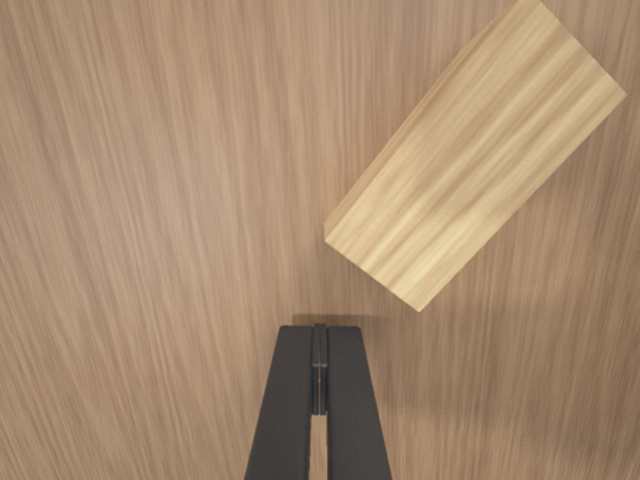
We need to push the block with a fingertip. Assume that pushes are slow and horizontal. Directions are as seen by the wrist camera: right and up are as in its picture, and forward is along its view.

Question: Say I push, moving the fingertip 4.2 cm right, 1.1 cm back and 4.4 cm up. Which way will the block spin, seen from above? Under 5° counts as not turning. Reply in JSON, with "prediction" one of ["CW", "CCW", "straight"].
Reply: {"prediction": "CCW"}
